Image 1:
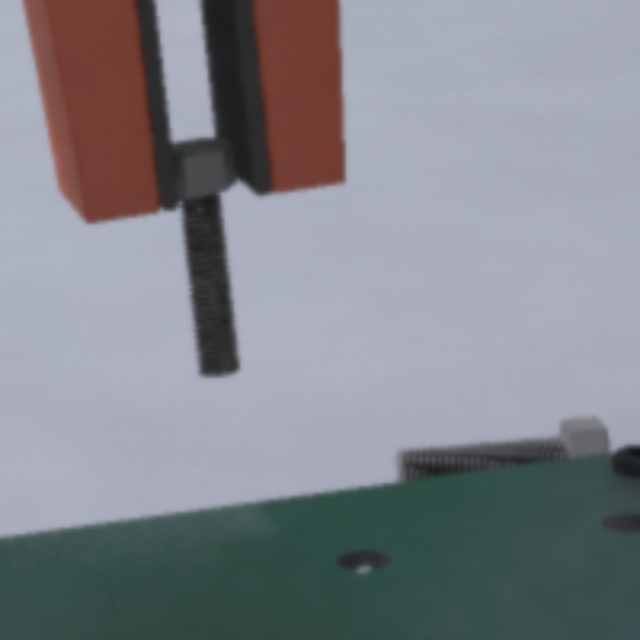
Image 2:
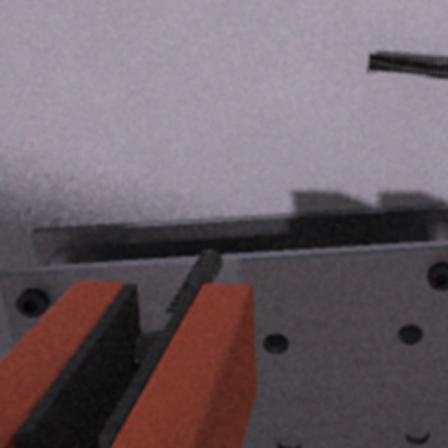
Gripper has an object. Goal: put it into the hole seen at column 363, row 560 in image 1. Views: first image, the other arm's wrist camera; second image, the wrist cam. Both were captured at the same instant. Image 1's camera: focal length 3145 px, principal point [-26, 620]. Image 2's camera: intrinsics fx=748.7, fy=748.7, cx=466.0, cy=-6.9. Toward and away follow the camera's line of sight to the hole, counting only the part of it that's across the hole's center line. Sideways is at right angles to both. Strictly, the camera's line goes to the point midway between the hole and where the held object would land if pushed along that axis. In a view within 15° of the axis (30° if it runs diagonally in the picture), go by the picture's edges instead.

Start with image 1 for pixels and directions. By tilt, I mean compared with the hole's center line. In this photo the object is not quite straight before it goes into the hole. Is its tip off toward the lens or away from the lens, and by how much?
Toward the lens, 3°
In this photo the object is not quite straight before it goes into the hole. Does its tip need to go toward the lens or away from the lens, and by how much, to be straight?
Away from the lens, 3°
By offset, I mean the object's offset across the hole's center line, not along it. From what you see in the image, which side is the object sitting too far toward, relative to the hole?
The left
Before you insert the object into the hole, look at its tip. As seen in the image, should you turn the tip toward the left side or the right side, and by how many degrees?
The left side, 4 degrees
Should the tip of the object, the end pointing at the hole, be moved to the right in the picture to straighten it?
No
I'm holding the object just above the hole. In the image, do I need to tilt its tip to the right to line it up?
No
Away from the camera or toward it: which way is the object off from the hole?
away
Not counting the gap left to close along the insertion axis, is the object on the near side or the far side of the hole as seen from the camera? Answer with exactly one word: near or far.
far
